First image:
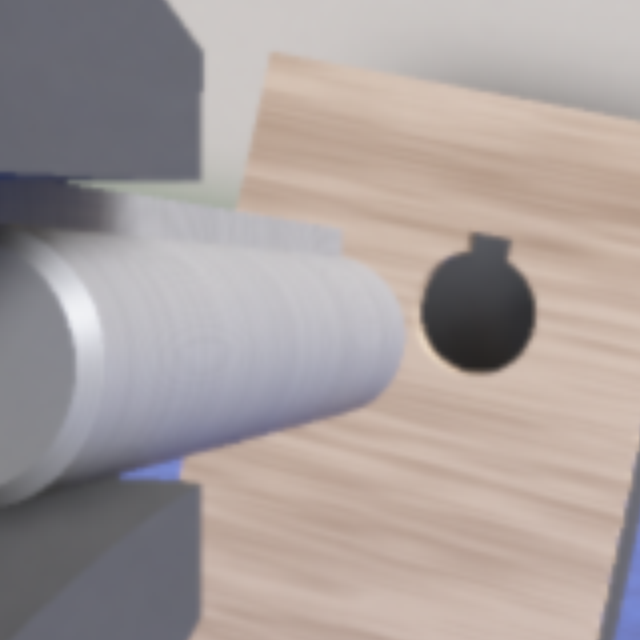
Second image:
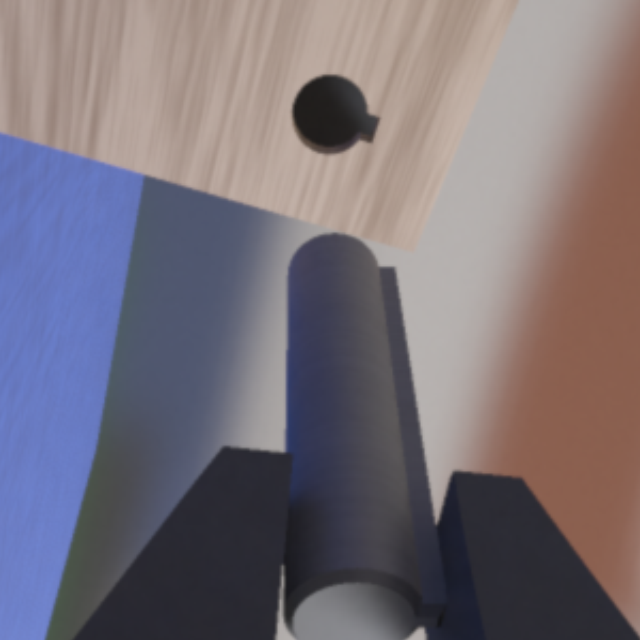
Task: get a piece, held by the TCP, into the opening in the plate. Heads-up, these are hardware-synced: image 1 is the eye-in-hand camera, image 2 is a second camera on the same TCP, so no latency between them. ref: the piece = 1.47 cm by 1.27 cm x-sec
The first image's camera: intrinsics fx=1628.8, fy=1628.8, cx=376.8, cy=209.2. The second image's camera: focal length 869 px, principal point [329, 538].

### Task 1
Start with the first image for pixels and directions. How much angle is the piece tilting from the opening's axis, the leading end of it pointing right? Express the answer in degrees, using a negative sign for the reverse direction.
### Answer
0

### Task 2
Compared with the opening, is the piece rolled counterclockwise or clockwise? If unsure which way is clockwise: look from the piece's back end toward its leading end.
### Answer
counterclockwise

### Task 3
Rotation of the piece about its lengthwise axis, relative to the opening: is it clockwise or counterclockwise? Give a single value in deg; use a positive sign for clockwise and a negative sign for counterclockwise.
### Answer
-16

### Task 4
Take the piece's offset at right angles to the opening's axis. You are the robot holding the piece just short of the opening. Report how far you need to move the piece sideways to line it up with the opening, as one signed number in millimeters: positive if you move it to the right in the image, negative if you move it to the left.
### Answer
+1.1 mm

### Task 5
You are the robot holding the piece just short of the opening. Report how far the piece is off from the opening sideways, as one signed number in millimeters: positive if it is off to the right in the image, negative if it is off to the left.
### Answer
-1.1 mm
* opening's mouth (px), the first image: [474, 313]
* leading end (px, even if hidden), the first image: [330, 335]
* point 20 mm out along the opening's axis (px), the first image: [440, 314]
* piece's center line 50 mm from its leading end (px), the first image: [67, 356]
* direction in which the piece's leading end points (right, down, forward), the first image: [0.23, 0.05, 0.97]
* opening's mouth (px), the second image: [329, 115]
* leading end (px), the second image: [333, 273]
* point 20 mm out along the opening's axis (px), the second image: [333, 160]
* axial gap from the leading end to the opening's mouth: 59.8 mm
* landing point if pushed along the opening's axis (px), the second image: [323, 109]
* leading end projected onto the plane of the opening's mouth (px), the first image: [465, 324]
